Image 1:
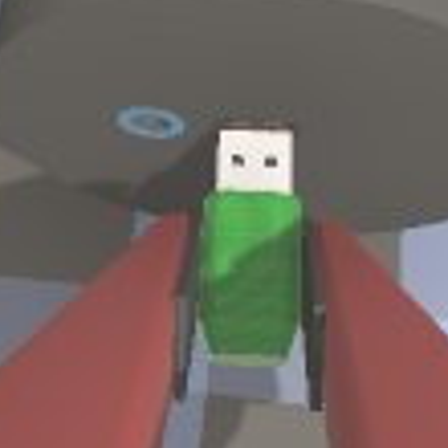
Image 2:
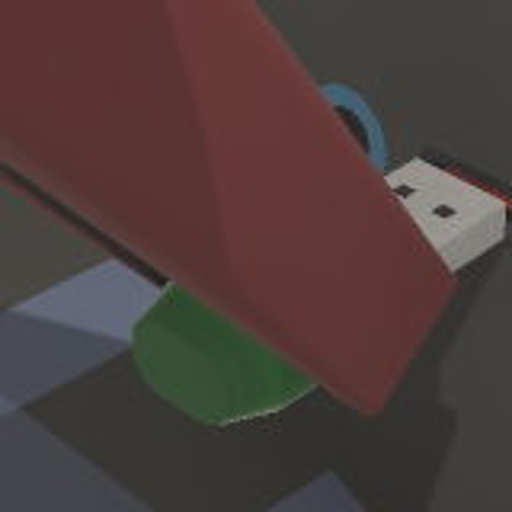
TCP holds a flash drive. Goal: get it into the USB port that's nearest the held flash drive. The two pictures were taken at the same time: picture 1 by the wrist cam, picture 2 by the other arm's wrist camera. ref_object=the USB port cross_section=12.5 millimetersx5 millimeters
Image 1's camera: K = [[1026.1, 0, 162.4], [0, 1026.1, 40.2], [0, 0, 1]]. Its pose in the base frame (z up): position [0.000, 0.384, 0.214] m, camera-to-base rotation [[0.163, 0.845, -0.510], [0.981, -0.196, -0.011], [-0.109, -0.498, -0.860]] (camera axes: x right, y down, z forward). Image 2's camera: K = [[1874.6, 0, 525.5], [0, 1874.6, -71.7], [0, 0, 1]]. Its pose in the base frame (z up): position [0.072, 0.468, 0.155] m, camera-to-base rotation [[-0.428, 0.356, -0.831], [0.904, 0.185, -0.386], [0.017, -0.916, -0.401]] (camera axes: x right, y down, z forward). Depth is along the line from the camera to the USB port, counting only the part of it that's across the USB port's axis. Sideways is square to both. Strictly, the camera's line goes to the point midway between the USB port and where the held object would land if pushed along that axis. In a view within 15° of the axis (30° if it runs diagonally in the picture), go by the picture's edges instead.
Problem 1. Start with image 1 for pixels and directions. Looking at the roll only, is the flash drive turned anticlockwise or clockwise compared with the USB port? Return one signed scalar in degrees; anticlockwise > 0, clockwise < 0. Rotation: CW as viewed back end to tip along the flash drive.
-3

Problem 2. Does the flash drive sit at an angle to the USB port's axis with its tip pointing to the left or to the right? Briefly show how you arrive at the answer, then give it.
Tip at [255, 135]
30 mm back along its center line: [249, 311]
If it were straight, that would be at [240, 310]
The difference has a component of 8.8 px to the right
At about 6.44 px/mm, that's 8.8 / 6.44 = 1.4 mm
Its back end leans asin(1.4 / 30) = 3° that way, so its tip points to the left
So: Left

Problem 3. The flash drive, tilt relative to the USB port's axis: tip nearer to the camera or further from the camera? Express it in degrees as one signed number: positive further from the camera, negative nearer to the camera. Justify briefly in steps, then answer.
If it were straight, the flash drive would be seen about 66° from end-on
It's seen about 65° from end-on
Its back end leans 66 - 65 = 1° nearer to the camera, so its tip points further from the camera
So: 1

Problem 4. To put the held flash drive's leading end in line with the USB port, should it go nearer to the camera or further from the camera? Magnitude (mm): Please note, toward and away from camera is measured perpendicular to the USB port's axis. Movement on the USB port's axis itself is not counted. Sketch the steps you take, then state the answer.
Image 1: tip at [255, 135], USB port at [258, 129]
Image 2: tip at [460, 197], USB port at [473, 199]
Let g be the gap along the axis, d the offset away from image 1's camera, and s the offset to the right in image 1
s ≈ -0.4 mm
In image 1 it looks 1.1 mm out along the axis: 0.91 g + 0.42 d = 1.1
In image 2 it looks -0.8 mm across the axis (down is positive): 0.69 d + 0.72 s = -0.8
Solving: g = 1.6 mm, d = -0.7 mm
So: 0.7 mm further
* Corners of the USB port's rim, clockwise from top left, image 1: [221, 121], [294, 125], [294, 137], [222, 133]
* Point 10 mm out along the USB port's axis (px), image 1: [253, 184]
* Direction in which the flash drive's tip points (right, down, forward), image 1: [0.07, -0.87, 0.49]
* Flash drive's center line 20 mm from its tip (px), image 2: [320, 283]
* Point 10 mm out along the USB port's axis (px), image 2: [404, 238]
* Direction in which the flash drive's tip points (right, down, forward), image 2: [0.63, -0.30, 0.72]
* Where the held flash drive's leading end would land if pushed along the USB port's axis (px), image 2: [471, 191]
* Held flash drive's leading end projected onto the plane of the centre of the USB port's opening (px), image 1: [255, 127]
